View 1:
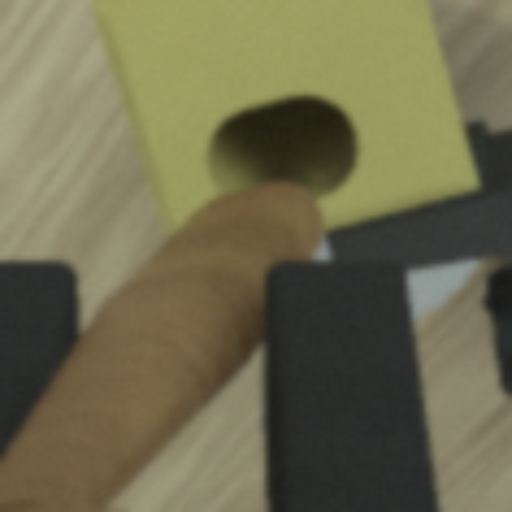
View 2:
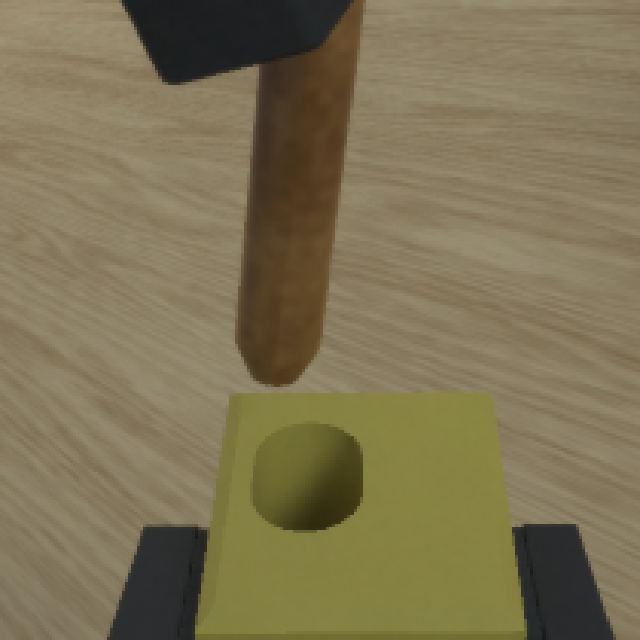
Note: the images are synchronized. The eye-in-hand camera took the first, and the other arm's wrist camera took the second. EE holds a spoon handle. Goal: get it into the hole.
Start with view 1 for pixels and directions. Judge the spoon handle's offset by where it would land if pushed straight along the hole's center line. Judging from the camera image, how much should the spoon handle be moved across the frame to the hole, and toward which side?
1 mm toward the right
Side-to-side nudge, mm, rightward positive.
1 mm
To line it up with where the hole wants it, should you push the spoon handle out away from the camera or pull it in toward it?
Pull in
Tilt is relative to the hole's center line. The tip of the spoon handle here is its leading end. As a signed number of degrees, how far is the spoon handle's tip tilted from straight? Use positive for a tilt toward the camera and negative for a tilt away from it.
-4.4°
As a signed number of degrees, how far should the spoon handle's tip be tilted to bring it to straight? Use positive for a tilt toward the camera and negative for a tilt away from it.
+4.4°
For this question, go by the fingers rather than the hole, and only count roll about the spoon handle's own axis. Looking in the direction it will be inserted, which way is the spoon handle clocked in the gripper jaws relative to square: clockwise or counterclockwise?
Counterclockwise
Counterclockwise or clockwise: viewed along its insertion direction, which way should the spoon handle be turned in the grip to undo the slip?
It should be turned clockwise in the grip.
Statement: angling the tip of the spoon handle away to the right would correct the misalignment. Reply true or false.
false
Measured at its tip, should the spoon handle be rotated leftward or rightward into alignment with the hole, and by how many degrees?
Leftward, 7.2°
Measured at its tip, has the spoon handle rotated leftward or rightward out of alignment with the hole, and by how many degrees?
Rightward, 7.2°
